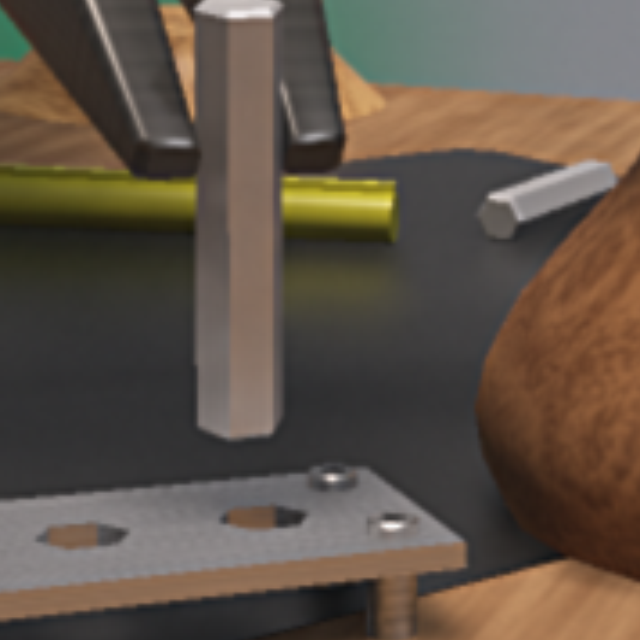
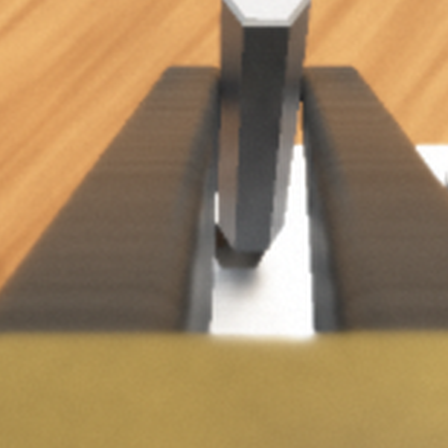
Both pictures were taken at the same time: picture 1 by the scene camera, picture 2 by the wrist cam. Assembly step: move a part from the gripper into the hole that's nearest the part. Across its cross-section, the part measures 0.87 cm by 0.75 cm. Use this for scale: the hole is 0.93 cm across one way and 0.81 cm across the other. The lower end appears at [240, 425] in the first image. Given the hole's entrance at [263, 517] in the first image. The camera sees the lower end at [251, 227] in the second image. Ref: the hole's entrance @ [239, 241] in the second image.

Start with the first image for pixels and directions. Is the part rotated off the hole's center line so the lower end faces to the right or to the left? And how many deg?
0 degrees
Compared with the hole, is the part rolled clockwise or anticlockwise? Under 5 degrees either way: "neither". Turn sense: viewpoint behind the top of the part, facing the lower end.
neither
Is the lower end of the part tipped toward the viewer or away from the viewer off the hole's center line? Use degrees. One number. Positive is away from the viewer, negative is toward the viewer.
7
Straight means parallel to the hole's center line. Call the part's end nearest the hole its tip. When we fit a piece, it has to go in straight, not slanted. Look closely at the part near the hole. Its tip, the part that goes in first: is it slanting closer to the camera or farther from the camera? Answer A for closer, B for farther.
B
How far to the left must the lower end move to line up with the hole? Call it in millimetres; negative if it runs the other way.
-2.3
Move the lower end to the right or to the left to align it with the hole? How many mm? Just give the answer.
right, 2.3 mm
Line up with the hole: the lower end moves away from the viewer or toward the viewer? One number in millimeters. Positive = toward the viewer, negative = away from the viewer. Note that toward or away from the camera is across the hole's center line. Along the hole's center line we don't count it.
1.3
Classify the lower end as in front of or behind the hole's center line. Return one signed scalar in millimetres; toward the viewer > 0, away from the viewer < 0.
-1.3
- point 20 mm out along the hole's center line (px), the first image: [264, 321]
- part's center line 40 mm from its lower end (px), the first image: [238, 34]
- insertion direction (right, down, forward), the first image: [-0.05, 0.98, 0.20]
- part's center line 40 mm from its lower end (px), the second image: [265, 15]
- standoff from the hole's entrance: 9.1 mm
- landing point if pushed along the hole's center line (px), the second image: [252, 254]
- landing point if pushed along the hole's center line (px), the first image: [240, 514]
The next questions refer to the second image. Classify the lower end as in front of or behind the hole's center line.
in front
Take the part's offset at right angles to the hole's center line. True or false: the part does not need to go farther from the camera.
False
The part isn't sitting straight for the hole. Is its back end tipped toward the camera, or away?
Away
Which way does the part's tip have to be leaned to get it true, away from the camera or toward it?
Away
